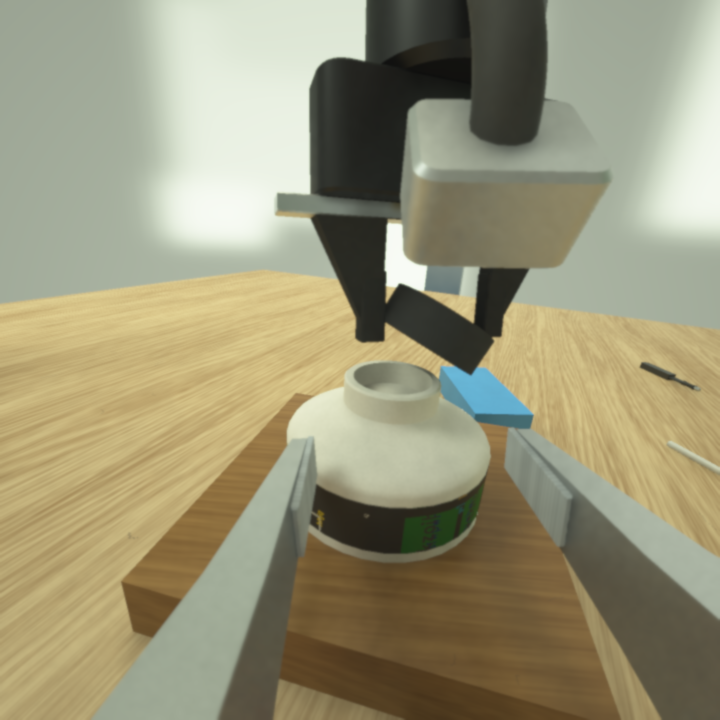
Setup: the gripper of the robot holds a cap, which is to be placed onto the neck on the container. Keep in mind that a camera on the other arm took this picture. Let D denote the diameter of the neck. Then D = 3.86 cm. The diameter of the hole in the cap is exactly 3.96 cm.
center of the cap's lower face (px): (423, 345)
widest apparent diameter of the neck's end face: 93 px
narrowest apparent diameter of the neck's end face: 36 px
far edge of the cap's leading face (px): (416, 341)
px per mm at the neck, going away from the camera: 1.0
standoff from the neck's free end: 11 mm
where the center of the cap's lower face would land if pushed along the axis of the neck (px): (420, 371)
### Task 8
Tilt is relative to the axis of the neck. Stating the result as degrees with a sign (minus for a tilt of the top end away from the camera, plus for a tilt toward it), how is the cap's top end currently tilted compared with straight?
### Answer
-16°
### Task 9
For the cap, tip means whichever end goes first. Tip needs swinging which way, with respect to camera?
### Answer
Away from the camera.
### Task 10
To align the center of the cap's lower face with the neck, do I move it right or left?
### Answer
left
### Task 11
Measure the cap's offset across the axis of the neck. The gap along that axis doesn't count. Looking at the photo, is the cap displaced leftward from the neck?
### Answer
No
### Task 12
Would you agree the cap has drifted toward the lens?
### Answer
No
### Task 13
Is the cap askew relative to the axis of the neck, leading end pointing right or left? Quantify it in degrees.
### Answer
26° left
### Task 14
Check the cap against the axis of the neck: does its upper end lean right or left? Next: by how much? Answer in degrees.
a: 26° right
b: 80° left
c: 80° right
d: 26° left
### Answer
a
